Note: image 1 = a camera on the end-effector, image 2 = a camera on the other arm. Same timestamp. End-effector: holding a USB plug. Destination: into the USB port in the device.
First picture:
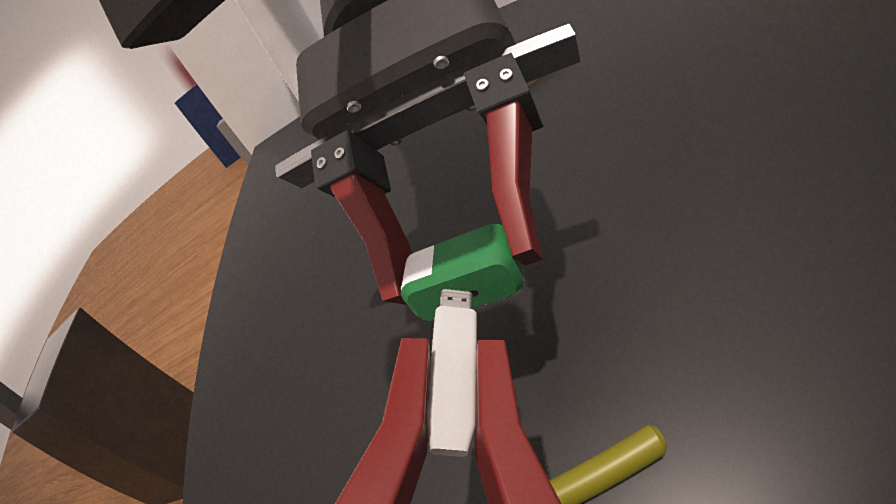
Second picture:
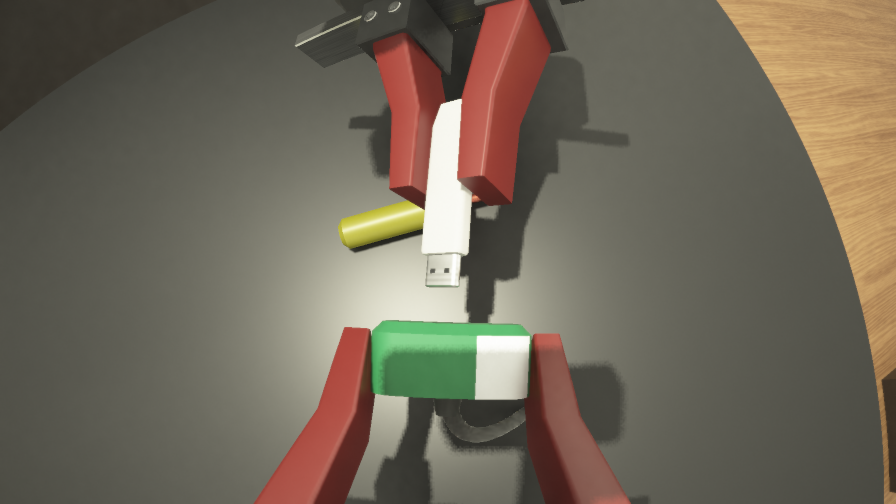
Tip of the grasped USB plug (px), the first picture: (456,293)
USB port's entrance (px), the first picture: (464,296)
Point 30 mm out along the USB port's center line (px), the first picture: (463,382)
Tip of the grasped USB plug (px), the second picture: (441,286)
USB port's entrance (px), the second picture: (449,322)
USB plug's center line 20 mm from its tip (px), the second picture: (448,197)
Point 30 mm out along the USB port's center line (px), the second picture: (453,197)
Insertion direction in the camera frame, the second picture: [-0.03, 0.99, -0.14]
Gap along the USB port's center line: 7.8 mm
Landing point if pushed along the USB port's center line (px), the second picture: (440,323)
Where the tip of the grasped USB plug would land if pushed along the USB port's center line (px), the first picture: (457,273)
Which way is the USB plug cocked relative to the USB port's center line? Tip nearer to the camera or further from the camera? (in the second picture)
Nearer
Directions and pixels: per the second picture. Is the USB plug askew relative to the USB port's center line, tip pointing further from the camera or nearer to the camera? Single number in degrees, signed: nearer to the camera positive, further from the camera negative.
3
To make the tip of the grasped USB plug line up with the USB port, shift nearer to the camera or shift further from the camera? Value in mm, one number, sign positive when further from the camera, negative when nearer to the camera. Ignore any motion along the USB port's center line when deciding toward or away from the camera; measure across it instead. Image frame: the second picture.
9.0
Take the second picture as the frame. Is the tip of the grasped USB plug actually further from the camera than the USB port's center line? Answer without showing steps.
No
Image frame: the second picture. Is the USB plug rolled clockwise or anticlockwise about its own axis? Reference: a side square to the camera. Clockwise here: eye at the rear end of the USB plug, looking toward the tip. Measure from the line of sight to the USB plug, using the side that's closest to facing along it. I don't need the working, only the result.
Clockwise
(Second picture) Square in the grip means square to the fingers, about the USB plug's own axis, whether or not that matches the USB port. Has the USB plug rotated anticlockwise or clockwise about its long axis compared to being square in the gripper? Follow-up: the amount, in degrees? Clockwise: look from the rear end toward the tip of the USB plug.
6° clockwise
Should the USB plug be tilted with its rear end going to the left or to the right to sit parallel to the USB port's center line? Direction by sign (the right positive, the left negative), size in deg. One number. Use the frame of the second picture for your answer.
-2
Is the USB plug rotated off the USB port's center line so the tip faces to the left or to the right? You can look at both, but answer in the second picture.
Left
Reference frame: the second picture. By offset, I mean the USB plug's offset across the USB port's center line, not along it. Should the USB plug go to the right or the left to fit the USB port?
It should go to the right.
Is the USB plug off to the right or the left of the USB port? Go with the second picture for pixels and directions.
It's off to the left.
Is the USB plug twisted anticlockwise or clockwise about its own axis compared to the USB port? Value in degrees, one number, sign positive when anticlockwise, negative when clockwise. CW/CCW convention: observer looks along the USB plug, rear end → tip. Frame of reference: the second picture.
-33
